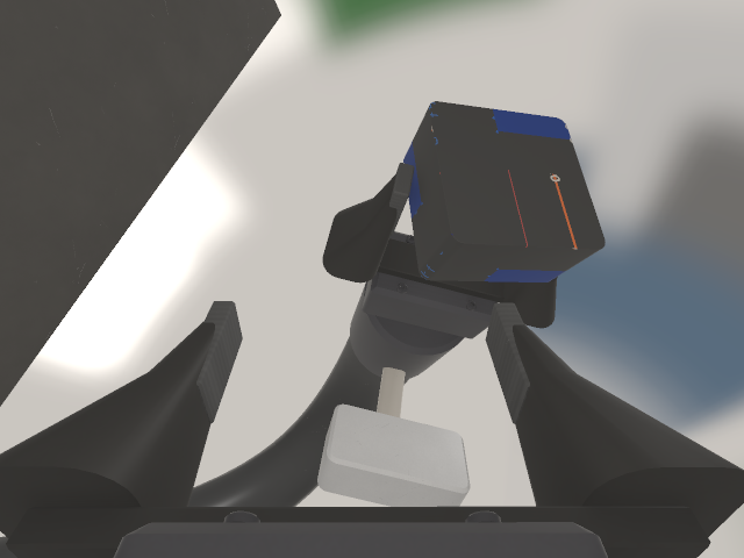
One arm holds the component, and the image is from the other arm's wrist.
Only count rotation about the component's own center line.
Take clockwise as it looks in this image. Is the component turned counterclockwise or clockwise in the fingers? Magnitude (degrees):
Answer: 16° counterclockwise

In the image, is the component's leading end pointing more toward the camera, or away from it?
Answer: Toward

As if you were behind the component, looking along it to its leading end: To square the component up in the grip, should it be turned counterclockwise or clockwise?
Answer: Counterclockwise

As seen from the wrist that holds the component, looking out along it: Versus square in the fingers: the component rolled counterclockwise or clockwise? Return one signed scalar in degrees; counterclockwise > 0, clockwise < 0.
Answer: -16

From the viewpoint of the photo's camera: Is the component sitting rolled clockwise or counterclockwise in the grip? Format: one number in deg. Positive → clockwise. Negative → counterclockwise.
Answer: -16
